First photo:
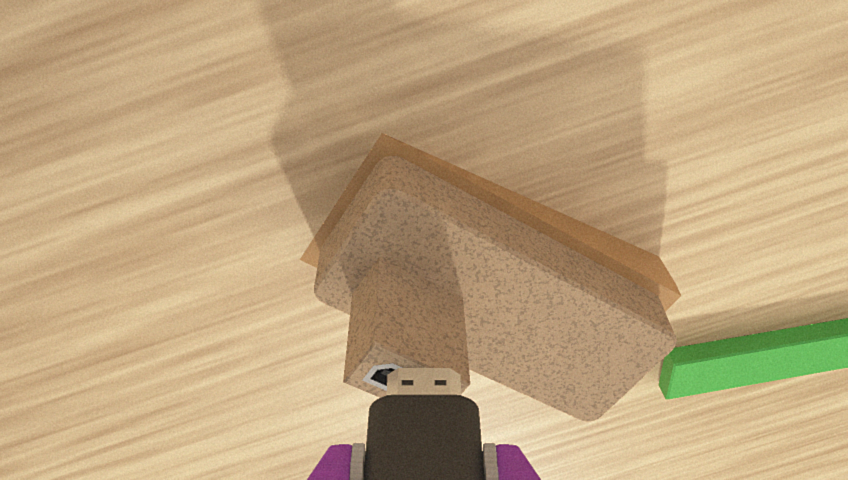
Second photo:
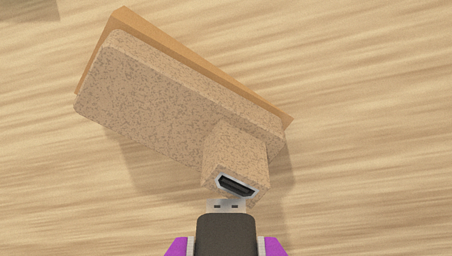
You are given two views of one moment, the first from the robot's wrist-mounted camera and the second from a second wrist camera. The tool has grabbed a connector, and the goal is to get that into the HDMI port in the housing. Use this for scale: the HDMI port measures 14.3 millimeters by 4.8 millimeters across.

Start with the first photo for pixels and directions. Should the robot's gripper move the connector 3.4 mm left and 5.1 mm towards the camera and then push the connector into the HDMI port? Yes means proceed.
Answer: No. That move goes the wrong way. Turn the connector 32° clockwise, as seen from its tail end. Move the connector 3.4 mm left and 5.1 mm away from the camera. Then slide it straight in.
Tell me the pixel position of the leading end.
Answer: (423,375)
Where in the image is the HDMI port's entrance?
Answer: (406,384)
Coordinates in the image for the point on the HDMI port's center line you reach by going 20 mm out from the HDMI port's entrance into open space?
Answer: (406,465)
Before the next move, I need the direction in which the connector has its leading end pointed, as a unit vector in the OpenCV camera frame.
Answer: [0.00, -0.56, 0.83]
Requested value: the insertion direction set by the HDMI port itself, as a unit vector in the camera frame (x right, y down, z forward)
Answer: [-0.01, -0.56, 0.83]
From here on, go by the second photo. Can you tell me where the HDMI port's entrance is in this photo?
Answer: (235,187)
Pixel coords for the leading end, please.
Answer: (226,202)
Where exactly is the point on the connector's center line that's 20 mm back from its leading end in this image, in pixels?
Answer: (226,246)
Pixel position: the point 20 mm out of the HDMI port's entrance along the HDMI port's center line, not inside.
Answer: (235,228)
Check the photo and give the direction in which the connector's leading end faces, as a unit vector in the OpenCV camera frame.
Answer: [0.00, -0.56, 0.83]
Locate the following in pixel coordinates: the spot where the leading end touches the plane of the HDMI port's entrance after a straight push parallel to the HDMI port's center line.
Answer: (226,197)
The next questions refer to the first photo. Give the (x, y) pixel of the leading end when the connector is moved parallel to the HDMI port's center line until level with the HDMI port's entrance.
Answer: (423,365)
